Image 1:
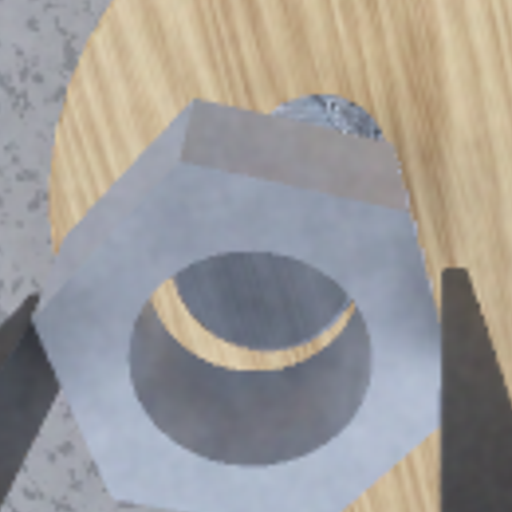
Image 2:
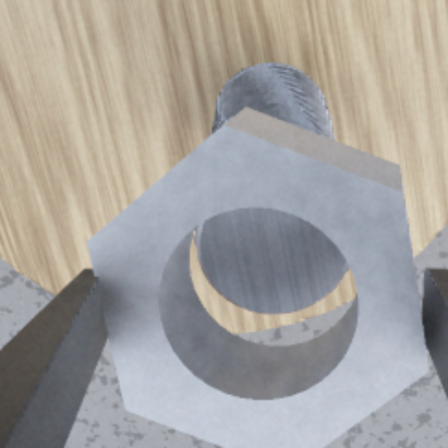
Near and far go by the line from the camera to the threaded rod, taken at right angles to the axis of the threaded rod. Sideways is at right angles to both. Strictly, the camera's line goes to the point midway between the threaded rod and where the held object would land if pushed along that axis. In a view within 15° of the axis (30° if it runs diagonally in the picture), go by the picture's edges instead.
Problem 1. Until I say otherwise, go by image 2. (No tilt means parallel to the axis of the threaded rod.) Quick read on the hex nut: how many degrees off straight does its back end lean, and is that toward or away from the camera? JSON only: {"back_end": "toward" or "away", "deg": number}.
{"back_end": "toward", "deg": 10}

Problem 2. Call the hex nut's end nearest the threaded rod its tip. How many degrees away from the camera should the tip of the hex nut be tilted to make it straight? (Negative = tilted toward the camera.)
-10°

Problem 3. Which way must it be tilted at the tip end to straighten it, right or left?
left

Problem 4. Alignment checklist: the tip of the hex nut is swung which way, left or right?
right

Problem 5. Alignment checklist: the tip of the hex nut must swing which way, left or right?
left
